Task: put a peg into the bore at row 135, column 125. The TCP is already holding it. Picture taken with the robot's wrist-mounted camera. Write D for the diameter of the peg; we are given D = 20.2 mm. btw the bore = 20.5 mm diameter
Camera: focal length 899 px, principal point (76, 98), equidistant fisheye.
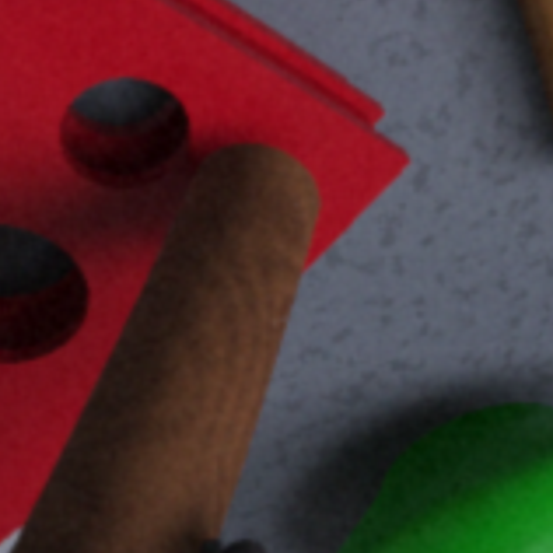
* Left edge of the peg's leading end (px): (195, 193)
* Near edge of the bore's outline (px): (111, 79)
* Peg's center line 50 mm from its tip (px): (156, 453)
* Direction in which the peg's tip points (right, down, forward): [0.37, -0.52, 0.77]
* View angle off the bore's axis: 33 deg
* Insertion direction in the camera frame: [0.00, -0.51, 0.86]
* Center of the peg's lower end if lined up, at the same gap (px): (127, 157)
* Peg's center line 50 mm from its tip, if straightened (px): (323, 456)
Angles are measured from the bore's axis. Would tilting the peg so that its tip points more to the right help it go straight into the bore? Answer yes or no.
no
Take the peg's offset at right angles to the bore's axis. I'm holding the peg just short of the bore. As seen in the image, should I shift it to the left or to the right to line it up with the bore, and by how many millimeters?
To the left, 18.2 mm
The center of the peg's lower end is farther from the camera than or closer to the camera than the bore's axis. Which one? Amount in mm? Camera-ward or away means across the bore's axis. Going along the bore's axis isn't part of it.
Farther, 11.9 mm
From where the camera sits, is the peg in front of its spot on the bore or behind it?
behind
